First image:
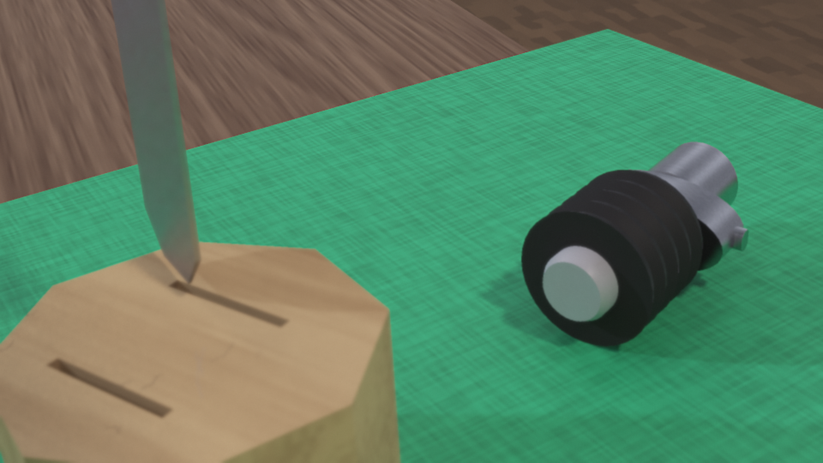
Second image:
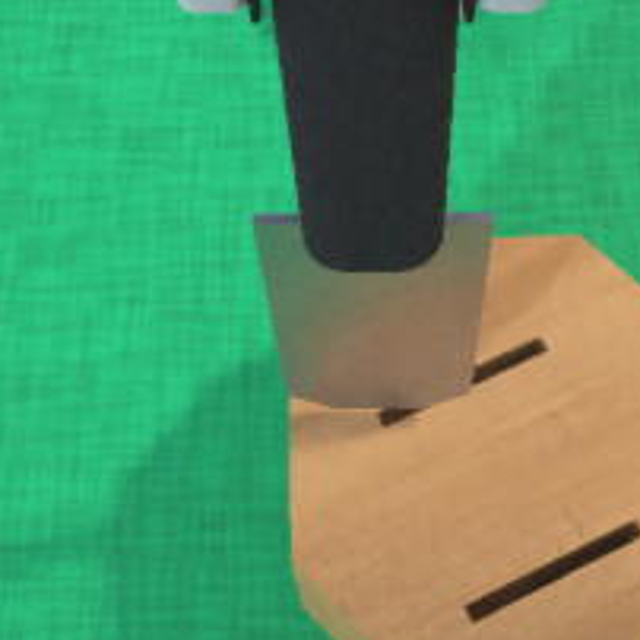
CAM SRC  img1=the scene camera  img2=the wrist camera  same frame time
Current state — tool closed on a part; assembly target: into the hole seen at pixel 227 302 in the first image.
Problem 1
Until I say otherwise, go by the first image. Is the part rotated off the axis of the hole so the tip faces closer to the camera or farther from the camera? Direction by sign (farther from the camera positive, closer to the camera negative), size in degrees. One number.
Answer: -1
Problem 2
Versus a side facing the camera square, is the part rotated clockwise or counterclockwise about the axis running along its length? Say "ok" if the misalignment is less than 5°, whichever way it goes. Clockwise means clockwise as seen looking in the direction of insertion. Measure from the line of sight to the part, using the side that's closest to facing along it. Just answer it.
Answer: counterclockwise
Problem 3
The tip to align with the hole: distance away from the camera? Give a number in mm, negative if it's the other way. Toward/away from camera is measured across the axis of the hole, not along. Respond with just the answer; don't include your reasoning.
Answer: -11
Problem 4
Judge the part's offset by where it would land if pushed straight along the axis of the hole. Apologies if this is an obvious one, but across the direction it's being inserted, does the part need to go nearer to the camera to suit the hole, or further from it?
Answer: nearer
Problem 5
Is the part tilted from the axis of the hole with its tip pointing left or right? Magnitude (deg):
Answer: left, 1°
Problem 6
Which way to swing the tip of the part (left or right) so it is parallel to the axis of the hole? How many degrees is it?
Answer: right, 1°
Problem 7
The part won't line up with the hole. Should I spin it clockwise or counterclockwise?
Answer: Spin it 25° counterclockwise.
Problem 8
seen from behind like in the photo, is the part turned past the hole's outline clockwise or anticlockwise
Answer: clockwise
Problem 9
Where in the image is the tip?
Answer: [177, 269]
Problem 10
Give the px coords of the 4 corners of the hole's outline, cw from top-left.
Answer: [168, 286], [177, 279], [290, 320], [280, 327]
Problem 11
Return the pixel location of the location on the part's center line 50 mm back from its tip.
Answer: [138, 17]
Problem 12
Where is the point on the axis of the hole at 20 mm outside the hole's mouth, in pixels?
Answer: [212, 209]
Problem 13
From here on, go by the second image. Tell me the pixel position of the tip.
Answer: [379, 406]
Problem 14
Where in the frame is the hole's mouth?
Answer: [463, 381]
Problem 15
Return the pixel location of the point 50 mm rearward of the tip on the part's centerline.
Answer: [375, 289]
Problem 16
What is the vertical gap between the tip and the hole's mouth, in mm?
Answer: 3 mm
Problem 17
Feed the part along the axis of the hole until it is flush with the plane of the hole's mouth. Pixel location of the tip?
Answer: [378, 410]
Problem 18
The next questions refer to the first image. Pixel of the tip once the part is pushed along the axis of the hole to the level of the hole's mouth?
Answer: [179, 280]
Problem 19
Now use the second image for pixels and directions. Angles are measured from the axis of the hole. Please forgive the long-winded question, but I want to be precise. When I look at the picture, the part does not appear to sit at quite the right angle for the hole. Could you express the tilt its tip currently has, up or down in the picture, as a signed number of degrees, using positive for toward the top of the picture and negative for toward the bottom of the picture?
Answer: -2°
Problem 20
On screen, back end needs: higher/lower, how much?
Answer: Lower, 2°
